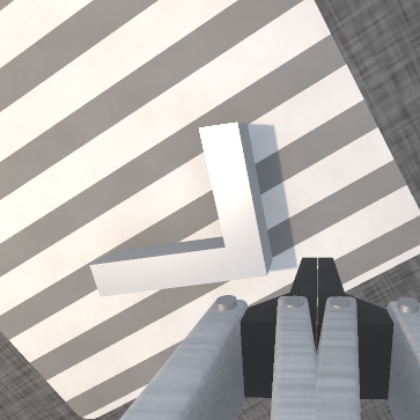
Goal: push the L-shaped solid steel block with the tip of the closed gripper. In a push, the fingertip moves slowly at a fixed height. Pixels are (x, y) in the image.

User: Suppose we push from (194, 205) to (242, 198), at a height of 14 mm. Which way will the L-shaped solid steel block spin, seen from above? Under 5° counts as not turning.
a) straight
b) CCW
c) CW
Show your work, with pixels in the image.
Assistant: In the image, it goes mostly right.
The center of mass is at (205, 232).
The push's line passes above the center of mass.
Pushing right, above the center of mass, turns it clockwise.
Answer: c
